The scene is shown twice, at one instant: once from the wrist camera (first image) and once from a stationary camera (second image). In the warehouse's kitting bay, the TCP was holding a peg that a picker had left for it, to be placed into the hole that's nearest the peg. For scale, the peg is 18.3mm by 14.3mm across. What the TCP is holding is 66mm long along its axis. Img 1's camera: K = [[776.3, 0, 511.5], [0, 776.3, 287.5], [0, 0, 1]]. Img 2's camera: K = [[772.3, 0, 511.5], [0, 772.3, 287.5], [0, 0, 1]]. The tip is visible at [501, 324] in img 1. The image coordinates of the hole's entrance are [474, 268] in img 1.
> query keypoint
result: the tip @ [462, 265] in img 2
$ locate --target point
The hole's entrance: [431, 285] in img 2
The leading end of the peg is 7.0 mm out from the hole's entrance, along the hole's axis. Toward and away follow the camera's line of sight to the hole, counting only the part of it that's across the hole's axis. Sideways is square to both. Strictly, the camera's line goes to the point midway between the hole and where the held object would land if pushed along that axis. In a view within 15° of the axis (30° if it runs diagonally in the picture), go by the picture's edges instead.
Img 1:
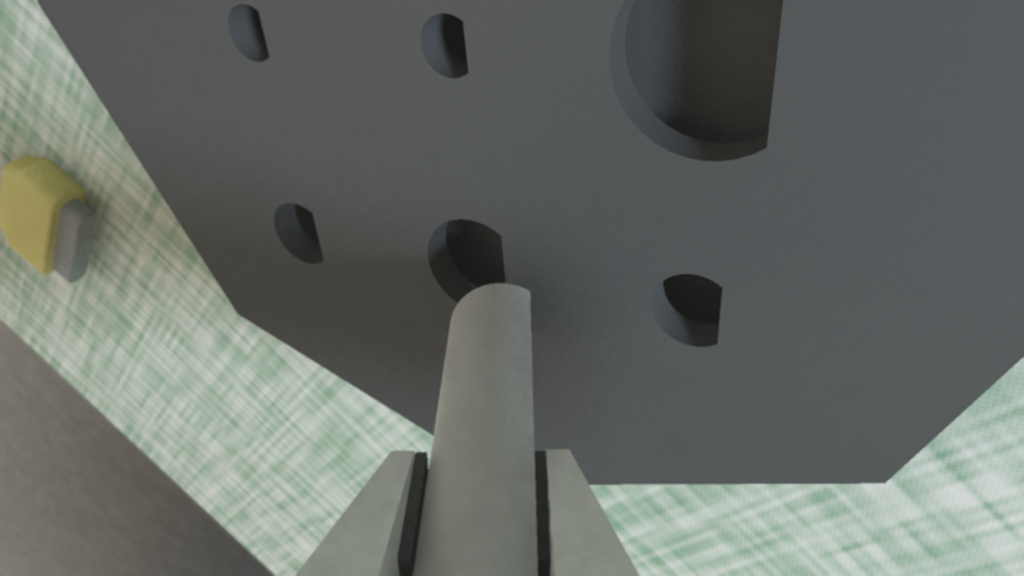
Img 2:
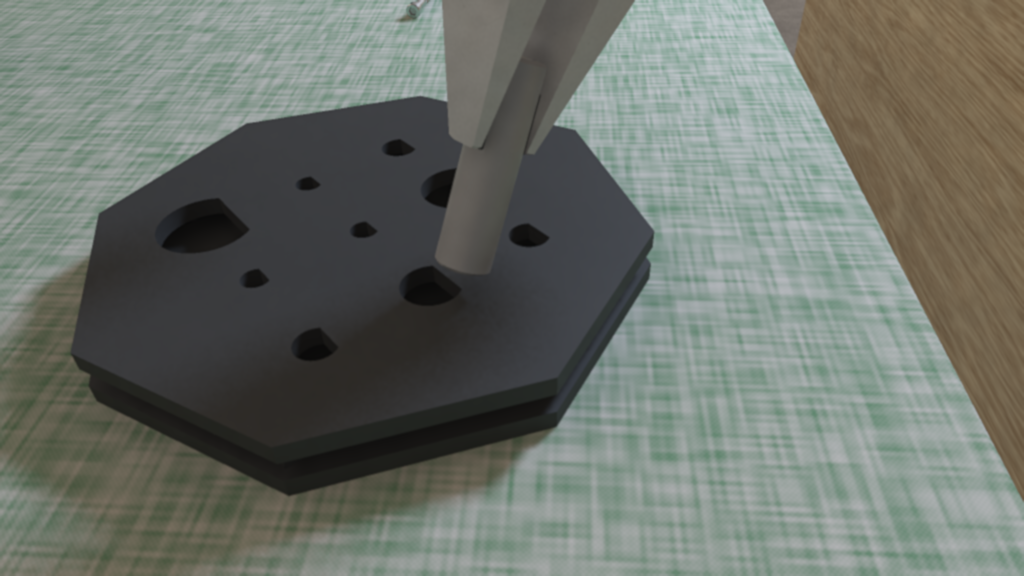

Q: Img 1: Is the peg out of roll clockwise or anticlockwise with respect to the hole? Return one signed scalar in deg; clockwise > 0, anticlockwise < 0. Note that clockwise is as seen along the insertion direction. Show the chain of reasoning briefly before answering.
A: Across its tip, its midline runs from [467, 325] to [535, 324]
Matched to the hole, that would run from [467, 326] to [535, 323]
So it's rolled about 2° clockwise
Answer: +2
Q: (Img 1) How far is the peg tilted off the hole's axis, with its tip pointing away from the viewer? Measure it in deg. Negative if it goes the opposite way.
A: +20
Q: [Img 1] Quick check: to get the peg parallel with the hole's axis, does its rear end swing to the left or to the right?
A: Left
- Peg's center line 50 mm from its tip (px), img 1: [493, 535]
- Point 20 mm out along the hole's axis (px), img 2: [424, 234]
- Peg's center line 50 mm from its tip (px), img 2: [504, 109]
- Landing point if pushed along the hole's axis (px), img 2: [464, 283]
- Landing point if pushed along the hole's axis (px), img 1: [518, 304]
